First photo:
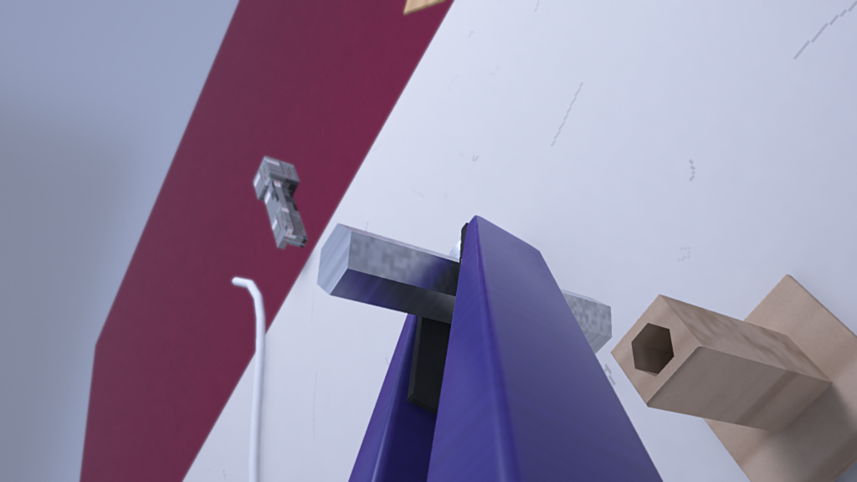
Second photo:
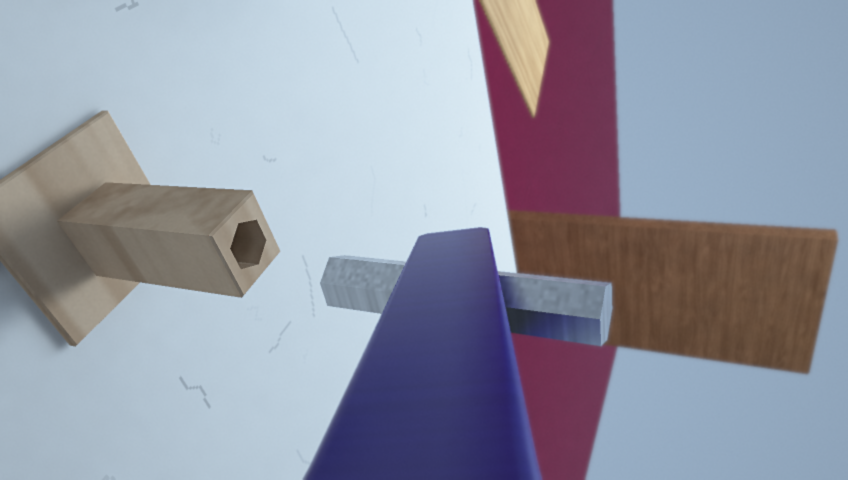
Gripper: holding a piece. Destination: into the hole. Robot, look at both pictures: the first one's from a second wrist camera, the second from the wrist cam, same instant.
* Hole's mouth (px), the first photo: (651, 349)
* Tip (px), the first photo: (591, 326)
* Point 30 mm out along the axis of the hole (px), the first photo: (511, 312)
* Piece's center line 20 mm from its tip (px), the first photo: (483, 297)
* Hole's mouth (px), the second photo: (248, 244)
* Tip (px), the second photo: (336, 280)
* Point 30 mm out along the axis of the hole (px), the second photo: (403, 260)
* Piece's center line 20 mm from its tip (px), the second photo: (451, 294)
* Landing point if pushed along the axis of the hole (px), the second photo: (245, 268)
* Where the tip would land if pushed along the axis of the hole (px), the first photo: (673, 348)

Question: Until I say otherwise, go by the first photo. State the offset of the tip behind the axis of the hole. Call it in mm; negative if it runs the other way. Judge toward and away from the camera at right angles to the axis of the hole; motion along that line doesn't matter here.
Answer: -4

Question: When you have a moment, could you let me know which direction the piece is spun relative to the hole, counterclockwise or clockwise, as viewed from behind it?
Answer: Clockwise

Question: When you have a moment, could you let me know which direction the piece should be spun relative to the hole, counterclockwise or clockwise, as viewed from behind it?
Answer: Counterclockwise
